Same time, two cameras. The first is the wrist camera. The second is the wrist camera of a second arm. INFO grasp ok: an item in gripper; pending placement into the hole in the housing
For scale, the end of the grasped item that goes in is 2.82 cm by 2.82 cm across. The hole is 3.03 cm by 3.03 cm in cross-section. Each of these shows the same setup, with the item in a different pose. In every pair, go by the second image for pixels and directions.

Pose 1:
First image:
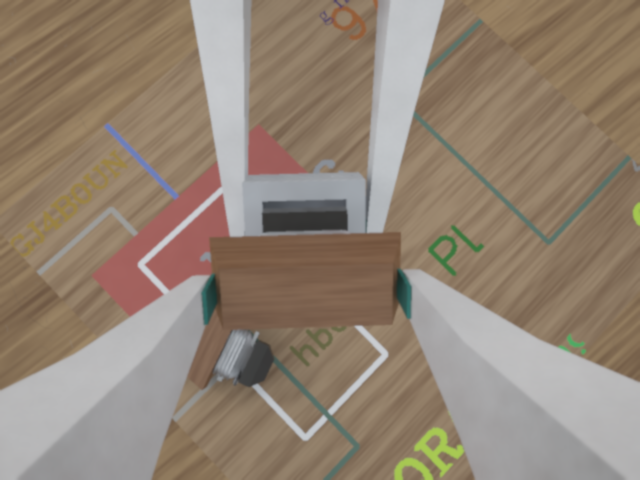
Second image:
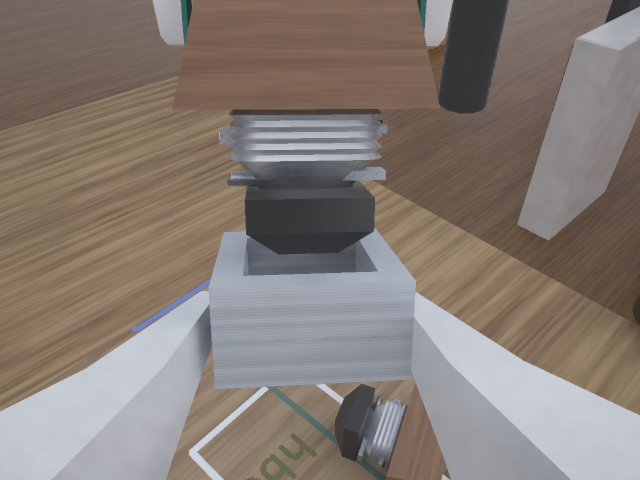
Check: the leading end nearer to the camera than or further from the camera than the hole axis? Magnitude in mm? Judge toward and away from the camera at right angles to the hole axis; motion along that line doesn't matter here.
0.0 mm
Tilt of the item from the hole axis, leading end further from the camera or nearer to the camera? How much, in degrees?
0 deg
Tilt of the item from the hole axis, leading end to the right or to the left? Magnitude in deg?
0 deg
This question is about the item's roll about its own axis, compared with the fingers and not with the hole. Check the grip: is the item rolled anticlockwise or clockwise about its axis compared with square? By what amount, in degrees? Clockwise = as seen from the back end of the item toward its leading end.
0 deg
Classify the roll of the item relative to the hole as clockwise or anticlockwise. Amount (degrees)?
0 deg
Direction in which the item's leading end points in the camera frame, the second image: [0.00, 0.96, 0.29]

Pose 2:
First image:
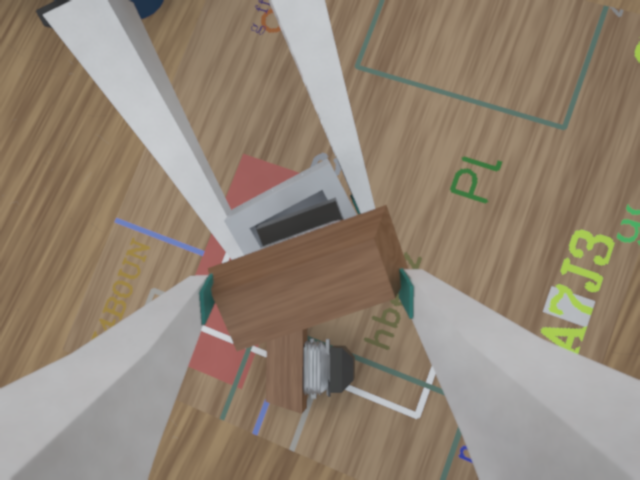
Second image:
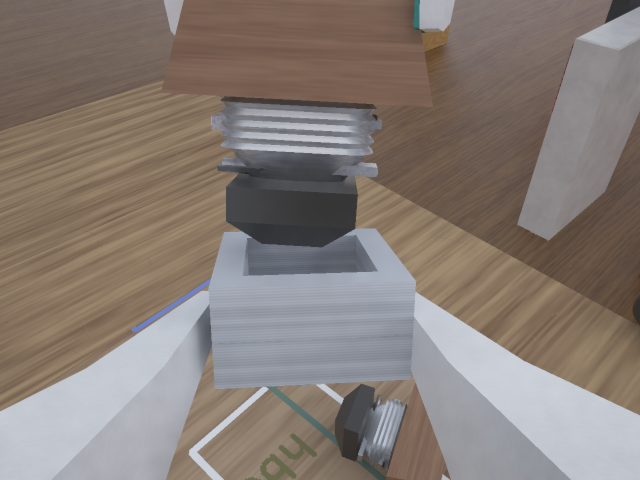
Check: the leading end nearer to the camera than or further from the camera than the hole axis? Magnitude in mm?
0.2 mm nearer
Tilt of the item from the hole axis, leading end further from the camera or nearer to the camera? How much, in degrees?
1 deg further
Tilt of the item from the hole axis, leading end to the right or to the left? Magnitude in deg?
3 deg left
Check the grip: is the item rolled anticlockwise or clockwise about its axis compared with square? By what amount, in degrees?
19 deg anticlockwise
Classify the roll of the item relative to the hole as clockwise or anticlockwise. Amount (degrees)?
7 deg clockwise
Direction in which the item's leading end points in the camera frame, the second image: [-0.05, 0.95, 0.31]

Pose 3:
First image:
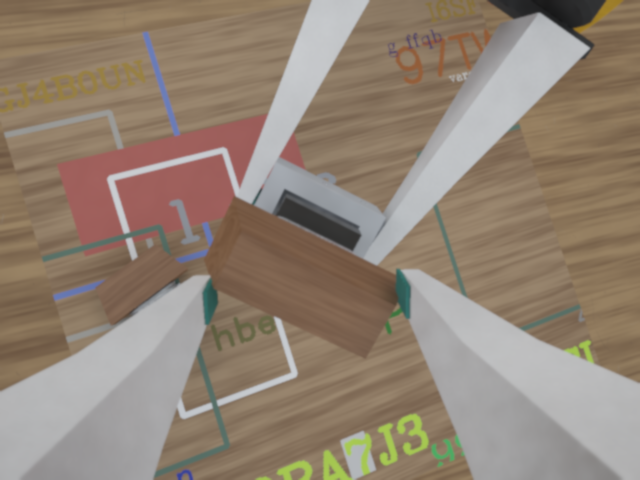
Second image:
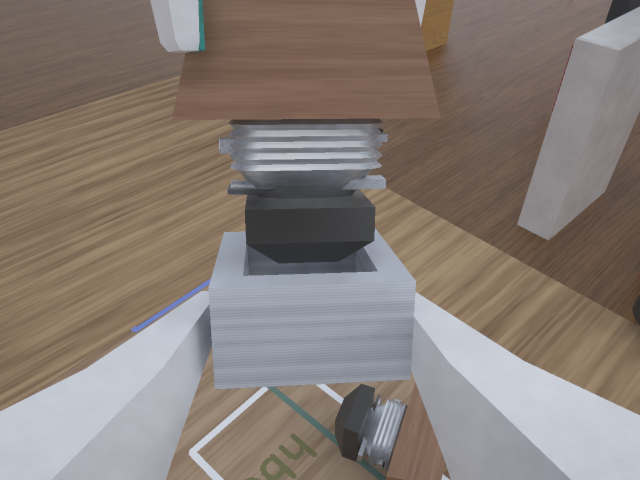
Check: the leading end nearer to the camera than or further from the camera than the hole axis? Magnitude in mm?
0.8 mm nearer
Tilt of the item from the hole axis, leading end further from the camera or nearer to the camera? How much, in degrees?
0 deg
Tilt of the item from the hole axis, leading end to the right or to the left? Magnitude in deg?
0 deg
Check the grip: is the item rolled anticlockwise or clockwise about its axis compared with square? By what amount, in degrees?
28 deg clockwise
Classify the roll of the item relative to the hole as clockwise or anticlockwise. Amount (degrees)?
0 deg
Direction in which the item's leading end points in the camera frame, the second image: [0.00, 0.96, 0.29]

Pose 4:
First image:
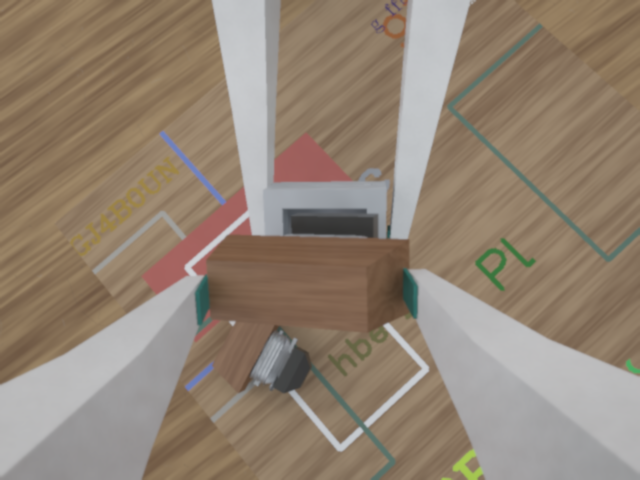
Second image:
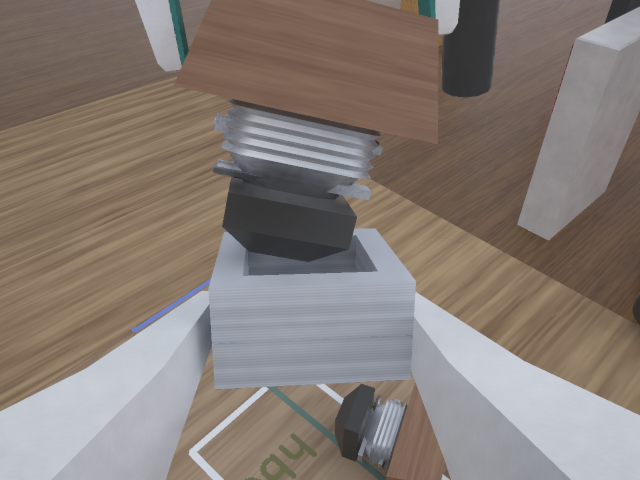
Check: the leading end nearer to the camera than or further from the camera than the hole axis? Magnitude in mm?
0.9 mm nearer
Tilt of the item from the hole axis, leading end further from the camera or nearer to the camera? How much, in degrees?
1 deg further
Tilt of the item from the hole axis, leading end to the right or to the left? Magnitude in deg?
13 deg left
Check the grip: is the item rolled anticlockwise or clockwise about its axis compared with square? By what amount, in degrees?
1 deg anticlockwise
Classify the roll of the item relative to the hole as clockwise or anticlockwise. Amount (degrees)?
1 deg anticlockwise
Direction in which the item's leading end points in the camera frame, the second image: [-0.22, 0.93, 0.29]
